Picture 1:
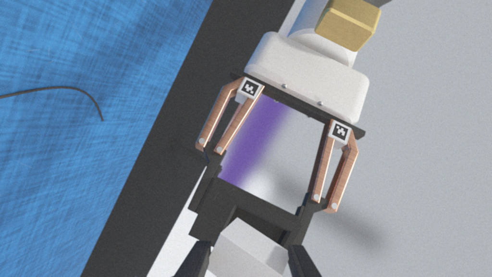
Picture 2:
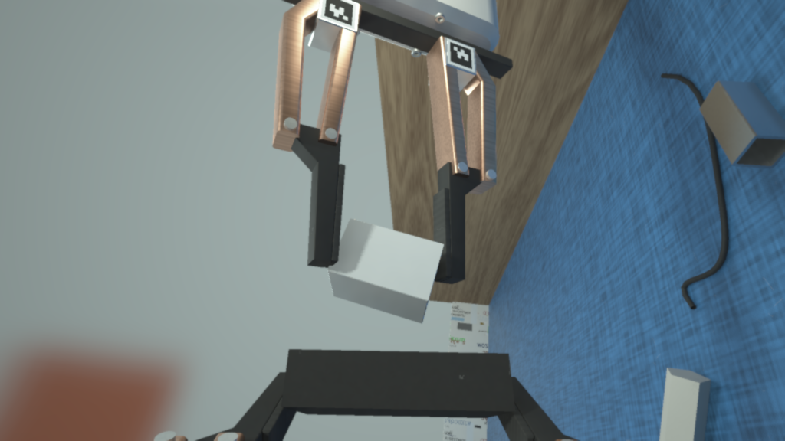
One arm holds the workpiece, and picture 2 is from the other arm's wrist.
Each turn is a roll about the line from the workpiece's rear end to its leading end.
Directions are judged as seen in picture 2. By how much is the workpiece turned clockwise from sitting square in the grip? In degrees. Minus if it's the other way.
-24
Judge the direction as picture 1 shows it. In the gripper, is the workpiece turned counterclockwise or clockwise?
Clockwise
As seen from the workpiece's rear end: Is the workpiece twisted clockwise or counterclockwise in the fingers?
Clockwise
